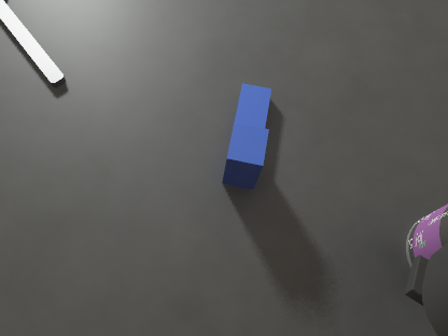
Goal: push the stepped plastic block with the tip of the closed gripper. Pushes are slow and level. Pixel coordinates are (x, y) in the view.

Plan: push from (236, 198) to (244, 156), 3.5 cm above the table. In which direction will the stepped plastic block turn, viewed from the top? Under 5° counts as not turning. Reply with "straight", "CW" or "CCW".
straight
